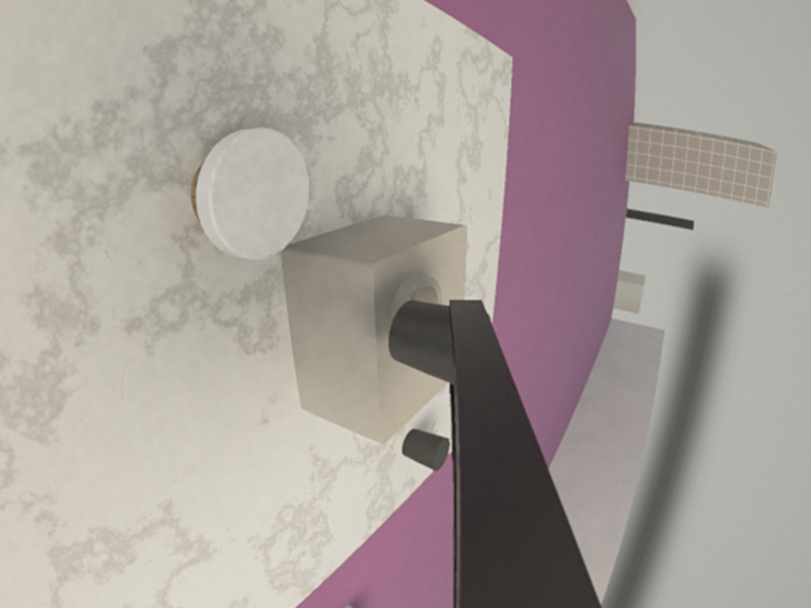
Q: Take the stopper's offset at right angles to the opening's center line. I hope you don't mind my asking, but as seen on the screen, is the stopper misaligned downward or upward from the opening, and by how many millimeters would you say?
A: Downward, 7.6 mm
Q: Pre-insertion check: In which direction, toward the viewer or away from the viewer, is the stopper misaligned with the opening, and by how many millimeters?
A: Toward the viewer, 27.0 mm
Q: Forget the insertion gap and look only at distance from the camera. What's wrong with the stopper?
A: Too close to the camera.
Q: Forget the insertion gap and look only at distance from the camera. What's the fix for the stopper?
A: Move it away from the camera.
